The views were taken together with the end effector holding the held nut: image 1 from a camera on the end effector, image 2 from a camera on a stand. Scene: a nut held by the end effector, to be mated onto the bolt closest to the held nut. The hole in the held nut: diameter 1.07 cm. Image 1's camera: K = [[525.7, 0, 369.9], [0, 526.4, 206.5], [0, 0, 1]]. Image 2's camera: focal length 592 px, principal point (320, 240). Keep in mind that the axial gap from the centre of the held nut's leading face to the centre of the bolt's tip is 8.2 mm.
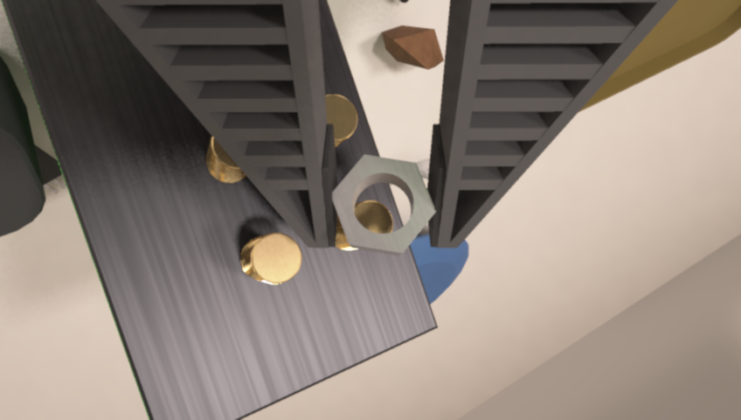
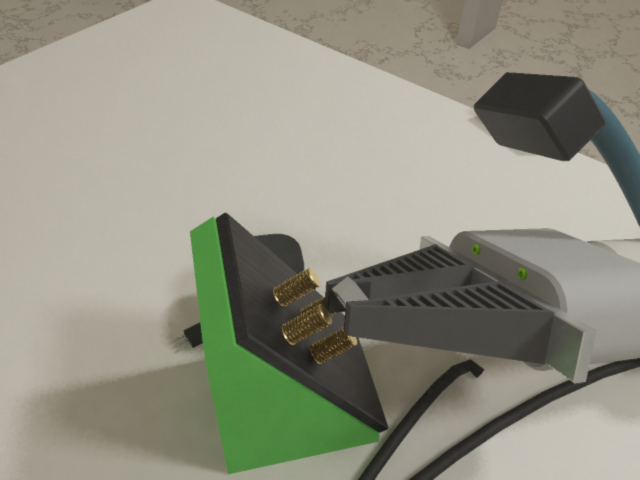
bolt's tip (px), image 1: (372, 223)
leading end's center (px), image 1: (382, 210)
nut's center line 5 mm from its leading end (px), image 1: (382, 206)
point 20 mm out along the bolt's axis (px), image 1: (412, 216)
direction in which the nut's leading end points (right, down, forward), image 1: [0.01, 0.15, 0.99]
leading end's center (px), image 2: (345, 306)
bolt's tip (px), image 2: (326, 313)
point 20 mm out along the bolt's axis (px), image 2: (367, 290)
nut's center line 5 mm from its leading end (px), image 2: (354, 299)
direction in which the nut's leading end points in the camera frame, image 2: [-0.79, 0.60, -0.10]
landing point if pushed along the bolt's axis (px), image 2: (328, 315)
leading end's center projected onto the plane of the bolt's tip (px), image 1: (367, 213)
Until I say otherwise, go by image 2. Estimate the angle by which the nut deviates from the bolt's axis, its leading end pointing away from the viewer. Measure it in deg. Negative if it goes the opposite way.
-19
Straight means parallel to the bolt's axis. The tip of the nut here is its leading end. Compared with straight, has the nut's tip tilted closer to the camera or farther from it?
Closer to the camera.
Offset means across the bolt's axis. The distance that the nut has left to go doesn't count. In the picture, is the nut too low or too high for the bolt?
It's too low in the picture.
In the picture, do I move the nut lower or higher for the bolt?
Move it higher in the picture.
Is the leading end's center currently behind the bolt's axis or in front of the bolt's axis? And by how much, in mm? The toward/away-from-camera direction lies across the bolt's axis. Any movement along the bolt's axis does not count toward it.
1.8 mm behind
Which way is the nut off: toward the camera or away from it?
Away from the camera, 1.8 mm.
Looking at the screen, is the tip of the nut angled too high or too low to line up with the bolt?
Too low
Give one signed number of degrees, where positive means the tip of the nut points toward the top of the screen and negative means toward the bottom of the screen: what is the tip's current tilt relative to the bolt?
-9
